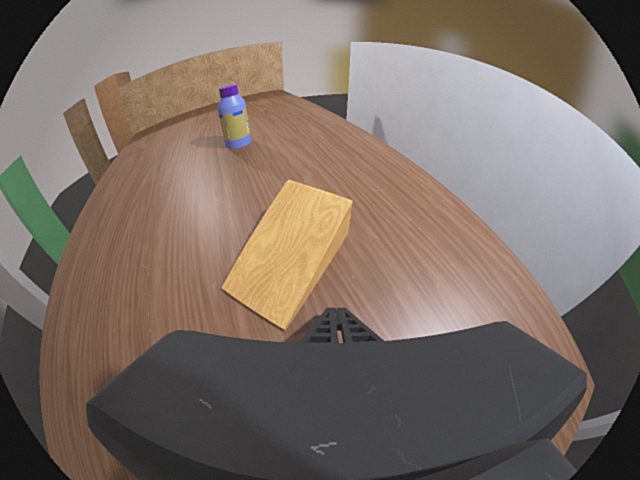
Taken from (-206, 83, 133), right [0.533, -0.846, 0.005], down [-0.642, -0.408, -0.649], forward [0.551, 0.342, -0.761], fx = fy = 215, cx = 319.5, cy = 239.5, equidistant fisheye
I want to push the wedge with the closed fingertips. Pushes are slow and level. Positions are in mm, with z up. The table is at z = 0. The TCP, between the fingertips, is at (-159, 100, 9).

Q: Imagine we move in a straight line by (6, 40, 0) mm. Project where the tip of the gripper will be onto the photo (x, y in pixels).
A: (288, 274)

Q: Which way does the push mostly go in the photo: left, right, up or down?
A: left

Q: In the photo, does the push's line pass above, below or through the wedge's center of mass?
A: Below it

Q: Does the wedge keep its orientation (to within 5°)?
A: No

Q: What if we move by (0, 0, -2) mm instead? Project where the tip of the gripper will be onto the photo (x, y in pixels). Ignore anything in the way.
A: (335, 312)
